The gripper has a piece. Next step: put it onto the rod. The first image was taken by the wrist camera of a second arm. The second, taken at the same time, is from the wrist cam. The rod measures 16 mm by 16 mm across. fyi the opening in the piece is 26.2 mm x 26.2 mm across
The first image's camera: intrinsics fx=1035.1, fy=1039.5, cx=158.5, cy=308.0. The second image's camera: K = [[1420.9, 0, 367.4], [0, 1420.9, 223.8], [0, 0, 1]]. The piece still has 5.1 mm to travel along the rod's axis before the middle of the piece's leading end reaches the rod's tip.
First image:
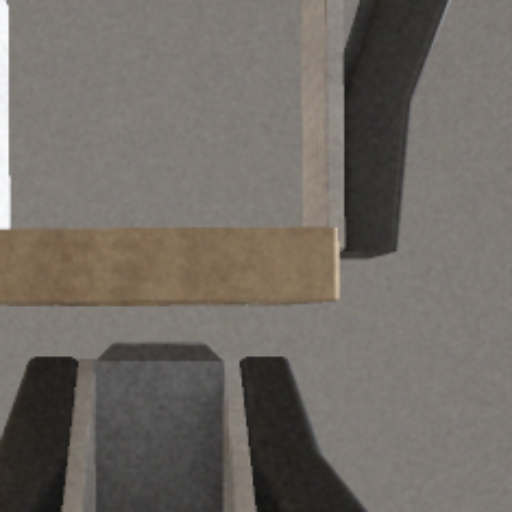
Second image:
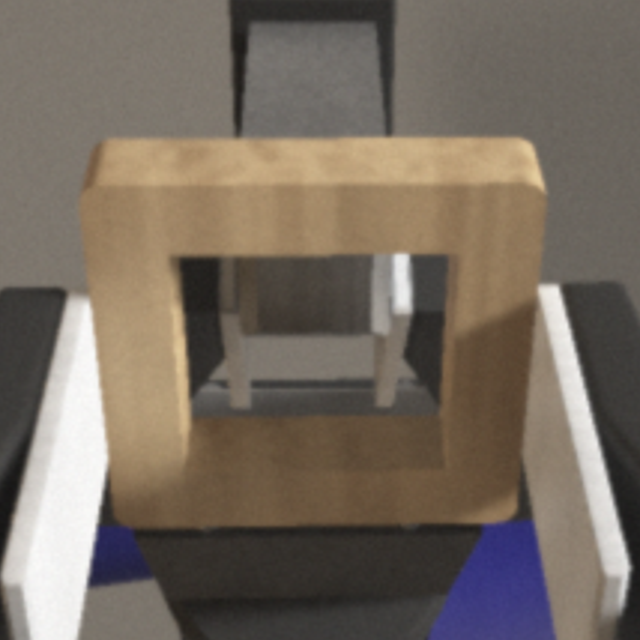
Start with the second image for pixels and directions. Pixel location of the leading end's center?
(314, 316)

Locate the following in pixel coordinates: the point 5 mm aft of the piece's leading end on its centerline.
(315, 347)

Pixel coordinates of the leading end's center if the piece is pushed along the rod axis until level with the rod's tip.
(314, 286)

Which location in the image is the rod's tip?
(314, 286)

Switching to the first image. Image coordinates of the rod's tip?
(157, 343)

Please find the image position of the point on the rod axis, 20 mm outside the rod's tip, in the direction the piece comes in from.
(156, 191)

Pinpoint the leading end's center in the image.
(157, 304)

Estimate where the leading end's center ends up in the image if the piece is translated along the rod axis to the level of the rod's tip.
(157, 343)

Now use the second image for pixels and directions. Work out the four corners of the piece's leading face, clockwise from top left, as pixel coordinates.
(88, 137), (535, 135), (505, 466), (124, 471)

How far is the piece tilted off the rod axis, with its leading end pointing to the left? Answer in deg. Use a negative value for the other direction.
0

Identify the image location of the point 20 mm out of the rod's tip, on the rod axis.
(315, 414)

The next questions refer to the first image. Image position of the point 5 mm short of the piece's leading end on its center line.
(157, 266)
